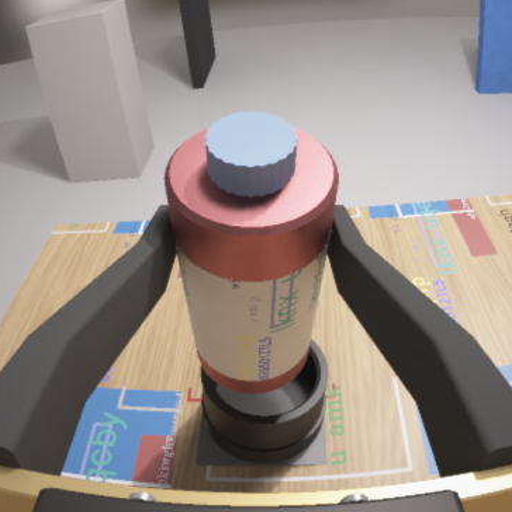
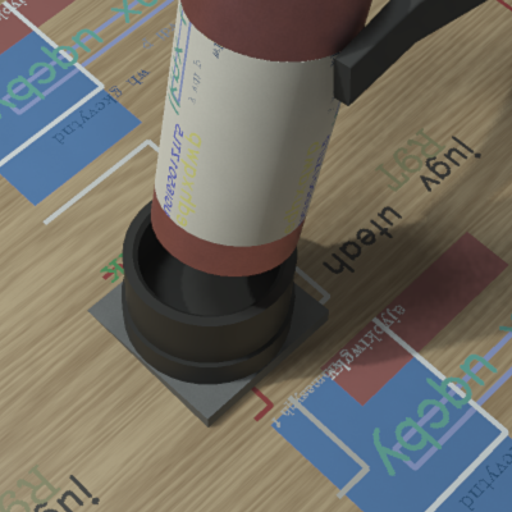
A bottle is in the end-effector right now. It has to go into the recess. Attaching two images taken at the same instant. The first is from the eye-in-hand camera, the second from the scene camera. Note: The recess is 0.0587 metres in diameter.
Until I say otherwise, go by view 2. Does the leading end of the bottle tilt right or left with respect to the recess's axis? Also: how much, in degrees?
6 deg left
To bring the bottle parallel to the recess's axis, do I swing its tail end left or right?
left
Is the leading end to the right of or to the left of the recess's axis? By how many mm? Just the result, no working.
5.6 mm right
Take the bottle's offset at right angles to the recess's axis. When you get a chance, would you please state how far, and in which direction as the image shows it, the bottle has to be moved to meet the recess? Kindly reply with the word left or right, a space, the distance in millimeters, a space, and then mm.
left 5.6 mm
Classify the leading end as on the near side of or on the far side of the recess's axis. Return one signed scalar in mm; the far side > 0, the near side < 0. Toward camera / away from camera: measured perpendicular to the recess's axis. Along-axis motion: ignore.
-3.2
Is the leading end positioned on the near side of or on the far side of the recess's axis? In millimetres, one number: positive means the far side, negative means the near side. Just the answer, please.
-3.2
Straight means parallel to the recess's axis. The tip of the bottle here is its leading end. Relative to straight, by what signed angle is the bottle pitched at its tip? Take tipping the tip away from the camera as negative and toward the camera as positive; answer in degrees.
+8°
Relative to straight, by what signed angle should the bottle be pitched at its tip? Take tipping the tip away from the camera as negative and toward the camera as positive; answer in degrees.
-8°
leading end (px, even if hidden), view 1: (252, 344)
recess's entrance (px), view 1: (264, 369)
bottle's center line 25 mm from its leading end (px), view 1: (252, 320)
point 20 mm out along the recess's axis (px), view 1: (264, 347)
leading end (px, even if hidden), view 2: (225, 223)
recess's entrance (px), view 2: (209, 251)
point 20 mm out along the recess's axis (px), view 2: (210, 221)
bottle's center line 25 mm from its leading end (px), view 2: (235, 175)
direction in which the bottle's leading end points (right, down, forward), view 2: [-0.06, 0.57, 0.82]
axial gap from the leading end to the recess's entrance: 23.7 mm
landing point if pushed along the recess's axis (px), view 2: (222, 258)
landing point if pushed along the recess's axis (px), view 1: (252, 371)
